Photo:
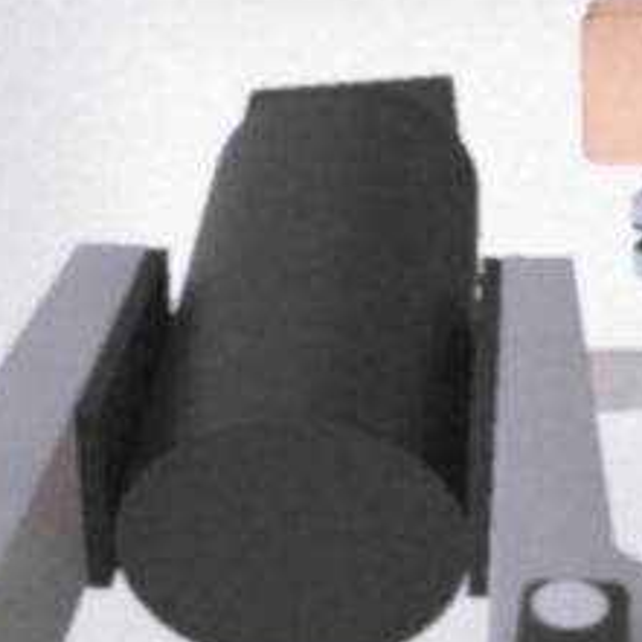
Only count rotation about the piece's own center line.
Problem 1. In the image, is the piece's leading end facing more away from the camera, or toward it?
away
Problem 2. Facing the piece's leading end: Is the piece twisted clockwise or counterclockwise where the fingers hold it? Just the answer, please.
clockwise
